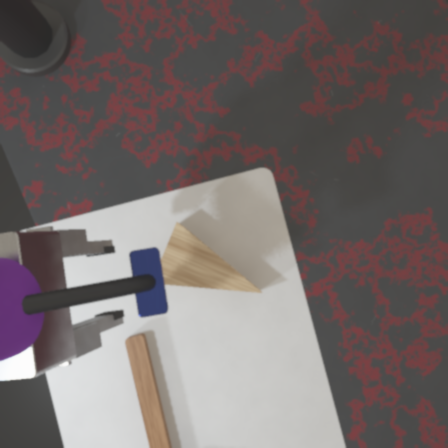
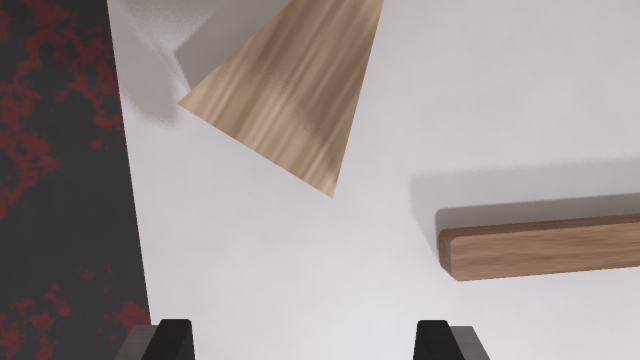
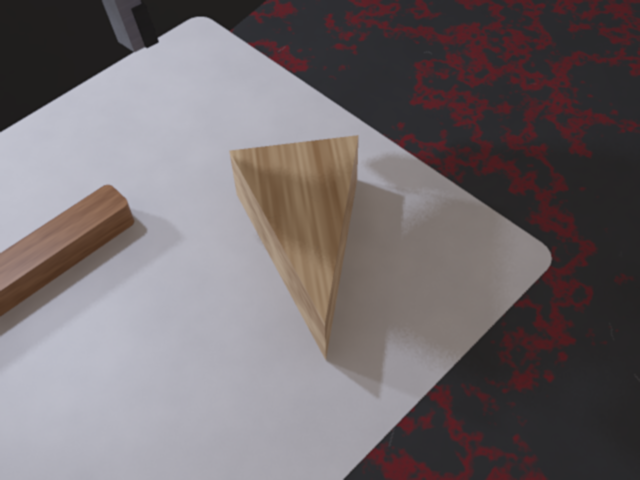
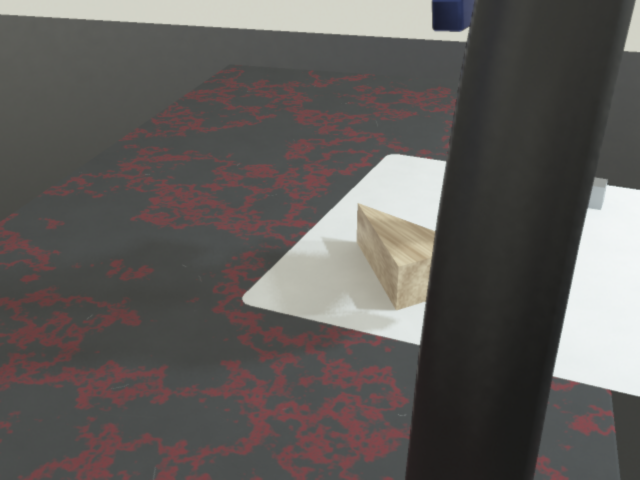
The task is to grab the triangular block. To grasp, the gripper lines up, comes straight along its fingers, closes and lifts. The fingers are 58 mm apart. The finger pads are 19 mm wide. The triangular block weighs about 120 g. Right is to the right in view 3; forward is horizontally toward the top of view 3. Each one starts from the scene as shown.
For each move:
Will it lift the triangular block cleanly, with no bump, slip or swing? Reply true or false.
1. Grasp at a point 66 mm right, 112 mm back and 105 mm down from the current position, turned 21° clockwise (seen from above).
true
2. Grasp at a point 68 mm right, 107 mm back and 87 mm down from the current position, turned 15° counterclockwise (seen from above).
false
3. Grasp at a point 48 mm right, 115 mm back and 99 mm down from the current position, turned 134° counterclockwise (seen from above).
true
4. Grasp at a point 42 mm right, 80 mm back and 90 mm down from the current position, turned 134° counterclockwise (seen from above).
false
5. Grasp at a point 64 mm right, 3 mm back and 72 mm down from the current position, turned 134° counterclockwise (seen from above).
false
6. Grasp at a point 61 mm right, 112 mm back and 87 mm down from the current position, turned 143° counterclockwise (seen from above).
true
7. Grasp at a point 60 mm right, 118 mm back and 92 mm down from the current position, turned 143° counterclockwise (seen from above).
true
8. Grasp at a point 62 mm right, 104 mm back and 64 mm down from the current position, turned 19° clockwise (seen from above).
false
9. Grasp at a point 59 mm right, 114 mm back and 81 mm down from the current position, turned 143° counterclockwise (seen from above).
true
